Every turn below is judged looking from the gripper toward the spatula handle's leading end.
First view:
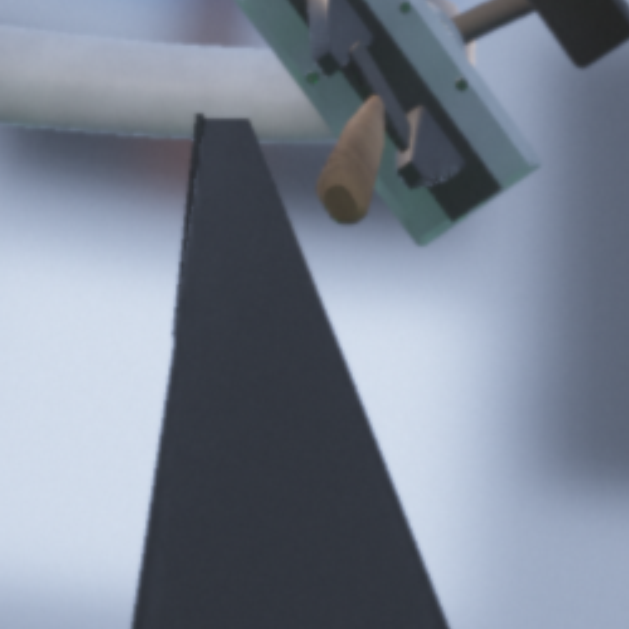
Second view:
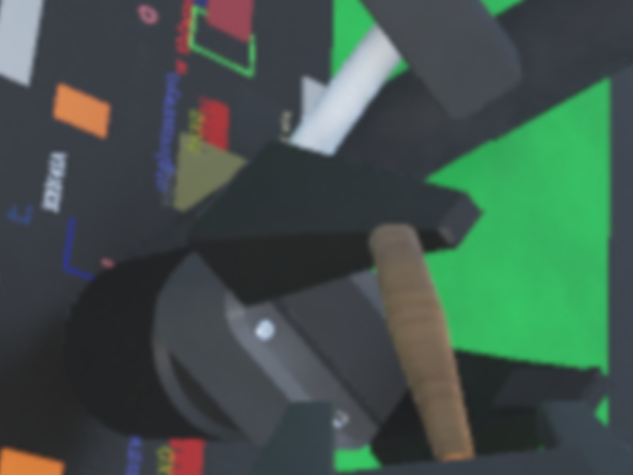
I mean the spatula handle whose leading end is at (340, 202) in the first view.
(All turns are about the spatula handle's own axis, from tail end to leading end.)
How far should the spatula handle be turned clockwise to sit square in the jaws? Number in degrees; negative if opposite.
6
